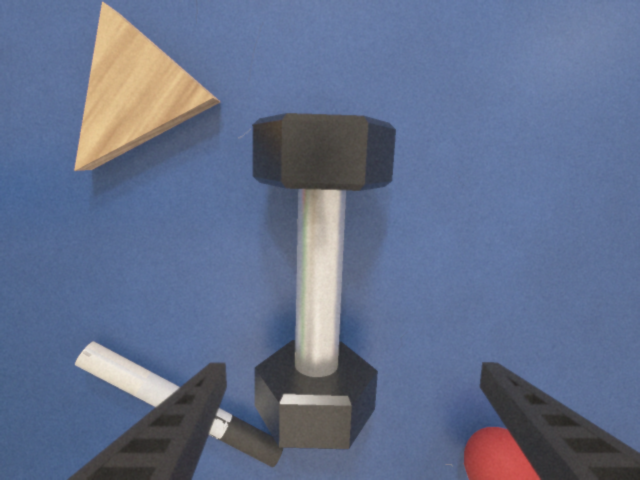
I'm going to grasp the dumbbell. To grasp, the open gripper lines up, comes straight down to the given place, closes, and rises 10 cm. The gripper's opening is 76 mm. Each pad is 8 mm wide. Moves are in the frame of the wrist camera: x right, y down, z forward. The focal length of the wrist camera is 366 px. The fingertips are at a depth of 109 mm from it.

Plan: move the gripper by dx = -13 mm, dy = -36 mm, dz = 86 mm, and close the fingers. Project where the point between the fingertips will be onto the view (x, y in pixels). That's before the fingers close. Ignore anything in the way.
(315, 248)

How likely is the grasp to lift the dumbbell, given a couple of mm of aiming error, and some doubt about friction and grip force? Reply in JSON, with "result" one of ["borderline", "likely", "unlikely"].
{"result": "borderline"}

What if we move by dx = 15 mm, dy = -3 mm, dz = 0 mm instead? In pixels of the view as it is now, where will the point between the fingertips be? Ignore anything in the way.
(403, 365)

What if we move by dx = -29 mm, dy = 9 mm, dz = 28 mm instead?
(268, 372)
